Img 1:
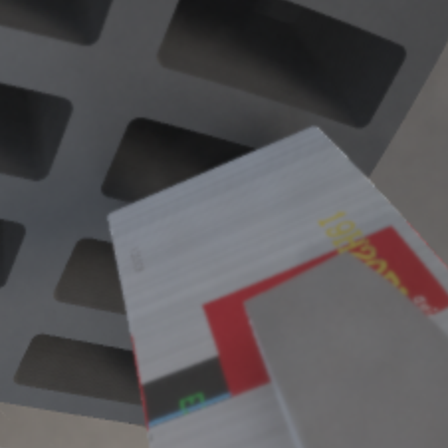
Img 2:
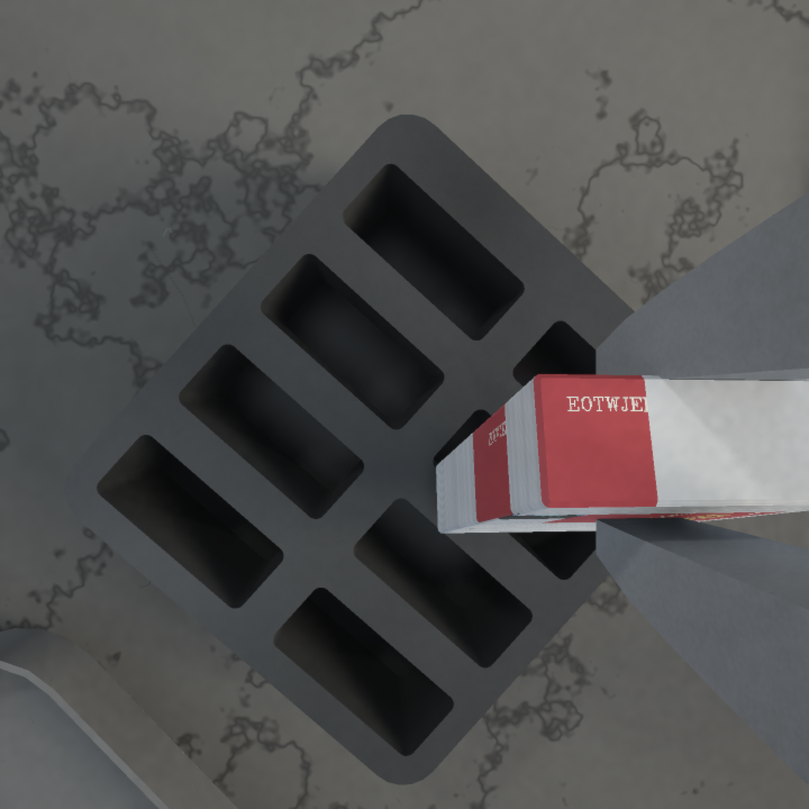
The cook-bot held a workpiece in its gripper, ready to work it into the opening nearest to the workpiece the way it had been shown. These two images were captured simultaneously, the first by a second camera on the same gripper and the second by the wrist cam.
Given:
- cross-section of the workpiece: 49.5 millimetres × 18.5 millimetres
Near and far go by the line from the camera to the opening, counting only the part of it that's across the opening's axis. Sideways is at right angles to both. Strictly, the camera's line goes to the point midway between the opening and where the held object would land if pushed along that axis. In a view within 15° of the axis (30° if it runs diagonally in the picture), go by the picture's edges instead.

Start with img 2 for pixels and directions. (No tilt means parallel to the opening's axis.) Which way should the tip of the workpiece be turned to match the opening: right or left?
Right
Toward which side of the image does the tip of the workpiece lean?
Left
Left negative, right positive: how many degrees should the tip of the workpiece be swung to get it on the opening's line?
4°
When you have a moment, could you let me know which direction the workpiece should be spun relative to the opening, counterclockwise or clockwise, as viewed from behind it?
Clockwise
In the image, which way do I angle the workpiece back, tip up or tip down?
Tip up
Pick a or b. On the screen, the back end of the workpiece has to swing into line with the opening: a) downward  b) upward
a
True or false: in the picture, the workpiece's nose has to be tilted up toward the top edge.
True
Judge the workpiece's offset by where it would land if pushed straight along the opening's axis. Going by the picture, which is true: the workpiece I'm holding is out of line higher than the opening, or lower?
higher
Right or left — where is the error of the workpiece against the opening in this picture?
Left
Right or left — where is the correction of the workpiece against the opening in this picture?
Right
